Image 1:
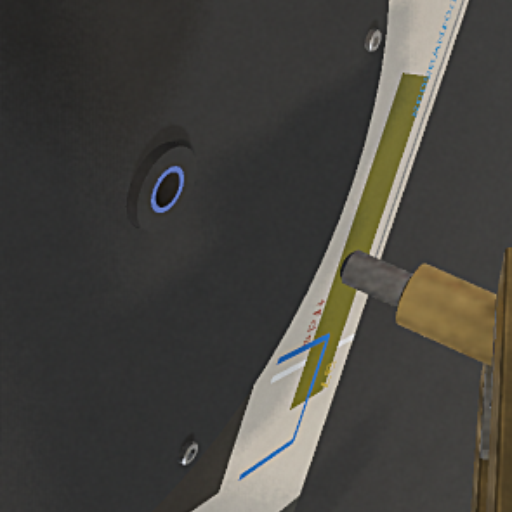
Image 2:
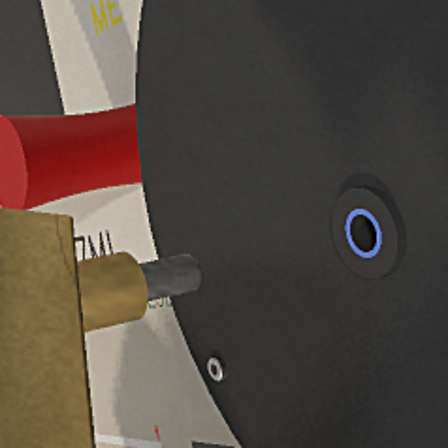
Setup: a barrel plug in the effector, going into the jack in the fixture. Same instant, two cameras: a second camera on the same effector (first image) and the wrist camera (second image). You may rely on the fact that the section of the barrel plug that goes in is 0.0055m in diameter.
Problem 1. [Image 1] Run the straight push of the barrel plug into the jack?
Yes. It's lined up and straight, so slide it straight in.
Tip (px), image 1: (346, 264)
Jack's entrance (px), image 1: (167, 189)
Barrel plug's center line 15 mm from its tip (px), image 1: (436, 304)
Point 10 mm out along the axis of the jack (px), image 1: (224, 213)
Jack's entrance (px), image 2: (363, 233)
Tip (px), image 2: (194, 271)
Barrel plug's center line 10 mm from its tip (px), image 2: (135, 284)
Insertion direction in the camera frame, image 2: [0.92, -0.15, 0.37]
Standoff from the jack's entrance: 0.0311 m
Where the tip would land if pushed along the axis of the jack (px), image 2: (363, 234)
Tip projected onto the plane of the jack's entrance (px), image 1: (167, 189)
